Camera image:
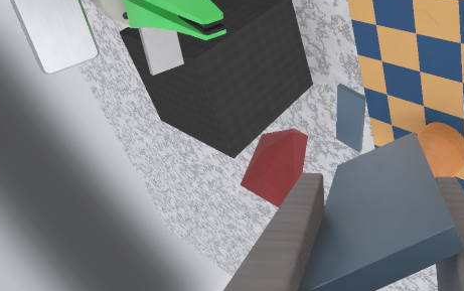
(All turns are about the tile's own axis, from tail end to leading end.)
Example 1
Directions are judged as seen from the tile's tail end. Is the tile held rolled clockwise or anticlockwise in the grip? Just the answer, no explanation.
Anticlockwise
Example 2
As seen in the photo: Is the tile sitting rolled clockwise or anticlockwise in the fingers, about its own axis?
Anticlockwise
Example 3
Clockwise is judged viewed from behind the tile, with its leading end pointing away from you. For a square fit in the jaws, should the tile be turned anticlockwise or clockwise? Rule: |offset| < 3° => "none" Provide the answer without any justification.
Clockwise
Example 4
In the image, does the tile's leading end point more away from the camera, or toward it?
Away
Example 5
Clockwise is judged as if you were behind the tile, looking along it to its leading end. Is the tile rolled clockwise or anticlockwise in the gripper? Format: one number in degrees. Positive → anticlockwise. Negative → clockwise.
+24
